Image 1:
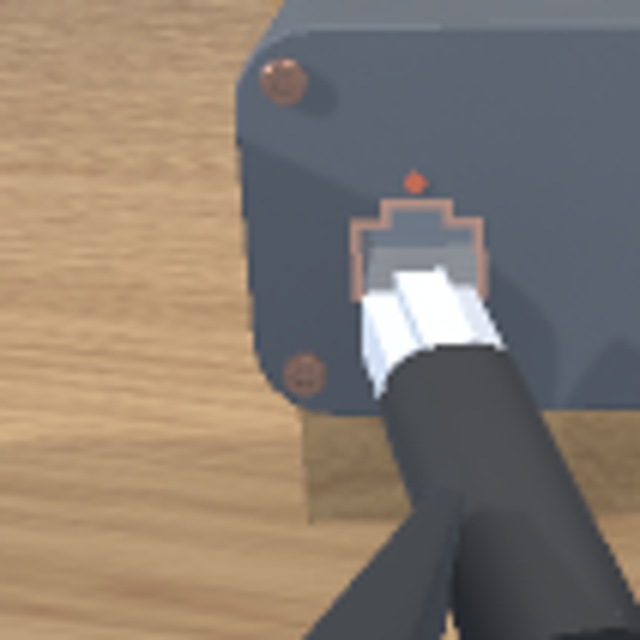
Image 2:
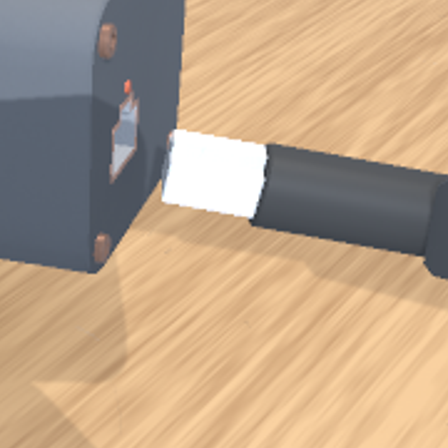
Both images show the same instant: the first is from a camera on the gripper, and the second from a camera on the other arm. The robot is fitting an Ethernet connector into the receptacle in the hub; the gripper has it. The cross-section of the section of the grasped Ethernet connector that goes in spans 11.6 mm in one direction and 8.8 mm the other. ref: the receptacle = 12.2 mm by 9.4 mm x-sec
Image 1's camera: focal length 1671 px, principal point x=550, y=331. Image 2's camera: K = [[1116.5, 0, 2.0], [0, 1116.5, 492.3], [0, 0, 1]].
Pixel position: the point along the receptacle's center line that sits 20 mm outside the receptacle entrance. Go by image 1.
x=408, y=329
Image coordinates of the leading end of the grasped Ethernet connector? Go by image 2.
x=165, y=167
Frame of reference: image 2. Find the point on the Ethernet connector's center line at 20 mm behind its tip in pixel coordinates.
x=287, y=189
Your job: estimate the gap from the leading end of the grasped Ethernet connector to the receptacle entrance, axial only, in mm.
7
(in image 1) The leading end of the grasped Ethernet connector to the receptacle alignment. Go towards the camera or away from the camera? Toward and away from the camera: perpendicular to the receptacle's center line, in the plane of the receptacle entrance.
towards
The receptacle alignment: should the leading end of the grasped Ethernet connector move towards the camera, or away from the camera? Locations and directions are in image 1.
towards
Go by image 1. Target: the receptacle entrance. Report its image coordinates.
x=418, y=260
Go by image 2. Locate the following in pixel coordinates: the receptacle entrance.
x=124, y=140
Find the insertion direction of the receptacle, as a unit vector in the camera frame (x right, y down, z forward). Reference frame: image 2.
[-0.93, -0.21, 0.30]
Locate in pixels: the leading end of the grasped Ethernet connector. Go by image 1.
x=416, y=317
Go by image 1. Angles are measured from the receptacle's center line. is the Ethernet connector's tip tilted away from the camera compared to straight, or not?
no
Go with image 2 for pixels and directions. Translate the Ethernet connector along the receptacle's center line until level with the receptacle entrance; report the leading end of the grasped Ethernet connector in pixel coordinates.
x=123, y=162
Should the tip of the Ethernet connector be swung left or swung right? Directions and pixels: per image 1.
It should be swung right.
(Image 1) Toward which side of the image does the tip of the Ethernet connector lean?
Left
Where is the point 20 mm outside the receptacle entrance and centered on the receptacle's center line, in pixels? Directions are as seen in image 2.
x=247, y=155
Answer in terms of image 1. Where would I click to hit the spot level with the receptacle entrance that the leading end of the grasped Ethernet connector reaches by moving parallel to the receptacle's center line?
x=420, y=293
